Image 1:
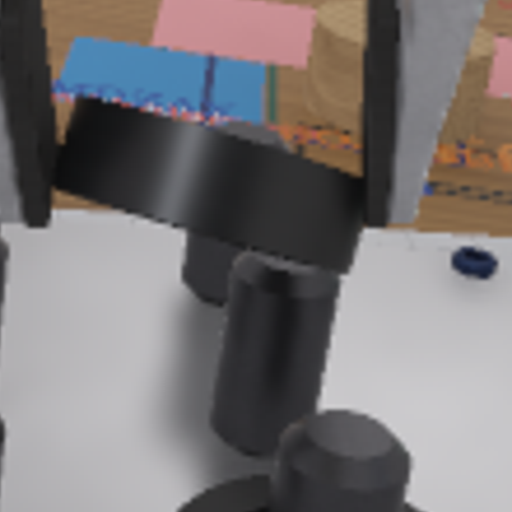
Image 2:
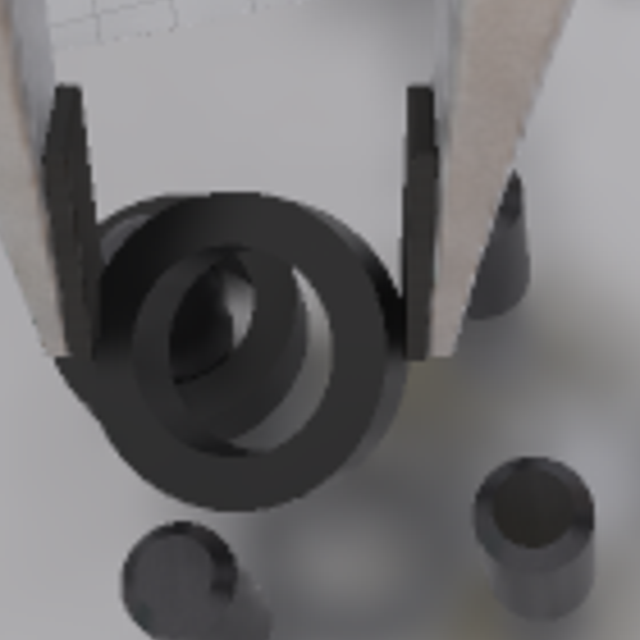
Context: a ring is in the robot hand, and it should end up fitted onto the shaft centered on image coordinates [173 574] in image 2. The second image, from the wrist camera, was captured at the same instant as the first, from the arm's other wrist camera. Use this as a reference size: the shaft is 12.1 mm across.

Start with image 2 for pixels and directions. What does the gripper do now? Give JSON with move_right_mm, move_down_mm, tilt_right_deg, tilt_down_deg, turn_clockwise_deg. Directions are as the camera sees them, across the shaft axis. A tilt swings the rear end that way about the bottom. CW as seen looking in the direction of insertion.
{"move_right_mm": -10.5, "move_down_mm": 19.4, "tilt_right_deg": 8, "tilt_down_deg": -23, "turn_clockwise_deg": 0}
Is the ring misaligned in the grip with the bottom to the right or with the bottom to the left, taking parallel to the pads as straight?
Right
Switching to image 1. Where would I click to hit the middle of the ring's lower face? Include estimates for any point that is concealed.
(199, 231)
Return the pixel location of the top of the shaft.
(290, 255)
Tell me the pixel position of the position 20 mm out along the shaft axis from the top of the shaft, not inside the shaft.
(320, 84)
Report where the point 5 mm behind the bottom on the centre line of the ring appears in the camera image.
(214, 181)
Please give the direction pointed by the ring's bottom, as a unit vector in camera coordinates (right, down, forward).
[-0.28, 0.96, -0.04]
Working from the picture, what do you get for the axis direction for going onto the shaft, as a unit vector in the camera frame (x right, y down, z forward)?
[-0.15, 0.92, 0.35]
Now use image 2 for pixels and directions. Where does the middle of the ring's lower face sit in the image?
(261, 349)
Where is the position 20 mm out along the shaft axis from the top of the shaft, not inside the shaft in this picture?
(121, 515)
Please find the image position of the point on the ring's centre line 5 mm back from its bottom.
(245, 350)
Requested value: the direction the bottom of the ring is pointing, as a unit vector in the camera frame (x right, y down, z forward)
[0.28, 0.03, 0.96]
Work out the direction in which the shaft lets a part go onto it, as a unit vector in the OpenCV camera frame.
[0.15, 0.42, 0.89]
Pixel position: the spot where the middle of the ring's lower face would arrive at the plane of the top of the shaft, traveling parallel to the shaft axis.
(279, 386)
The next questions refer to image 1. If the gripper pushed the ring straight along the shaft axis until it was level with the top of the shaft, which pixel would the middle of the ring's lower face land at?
(185, 324)
